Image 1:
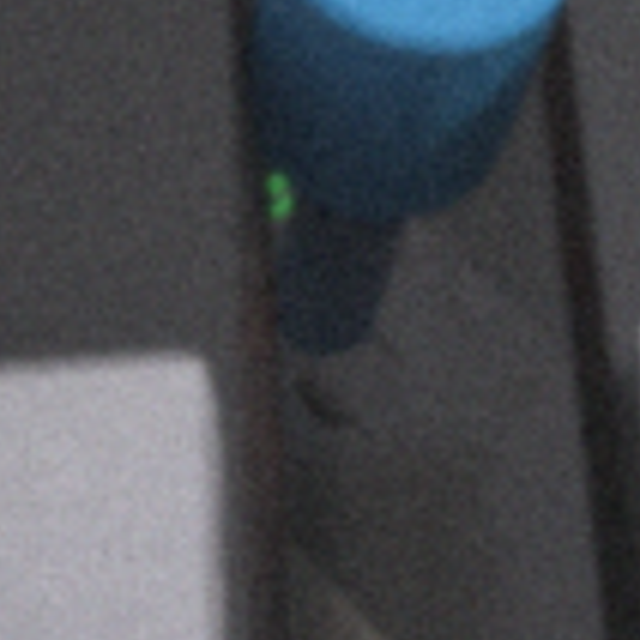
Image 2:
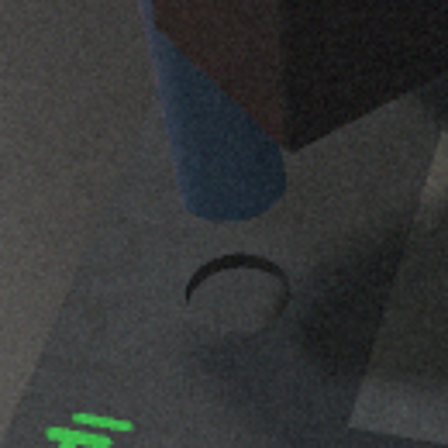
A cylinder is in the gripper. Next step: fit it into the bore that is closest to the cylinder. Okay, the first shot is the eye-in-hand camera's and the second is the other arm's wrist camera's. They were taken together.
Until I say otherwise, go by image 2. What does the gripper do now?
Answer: Swing the cylinder's rear end 5 degrees right and 9 degrees to the near side, pivoting on its tip. Shift the cylinder 1.0 mm to the far side. Then push it straight in.
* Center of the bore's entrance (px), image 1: [348, 378]
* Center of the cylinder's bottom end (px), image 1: [323, 309]
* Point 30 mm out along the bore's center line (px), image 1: [317, 181]
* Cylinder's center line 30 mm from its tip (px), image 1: [382, 80]
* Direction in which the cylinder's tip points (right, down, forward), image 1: [-0.17, 0.53, 0.83]
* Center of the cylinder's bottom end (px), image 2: [234, 192]
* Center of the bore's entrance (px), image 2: [238, 292]
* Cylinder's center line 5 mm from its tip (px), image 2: [222, 133]
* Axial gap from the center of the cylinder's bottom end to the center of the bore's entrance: 11.4 mm
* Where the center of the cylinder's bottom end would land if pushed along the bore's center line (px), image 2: [243, 303]
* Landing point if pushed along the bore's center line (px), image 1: [334, 375]

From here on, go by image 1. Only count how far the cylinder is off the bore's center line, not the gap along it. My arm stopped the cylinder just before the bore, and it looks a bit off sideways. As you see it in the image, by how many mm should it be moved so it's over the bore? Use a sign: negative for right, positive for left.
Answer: -1.0 mm

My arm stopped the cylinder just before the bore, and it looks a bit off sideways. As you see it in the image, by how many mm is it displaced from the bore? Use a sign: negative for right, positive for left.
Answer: +1.0 mm
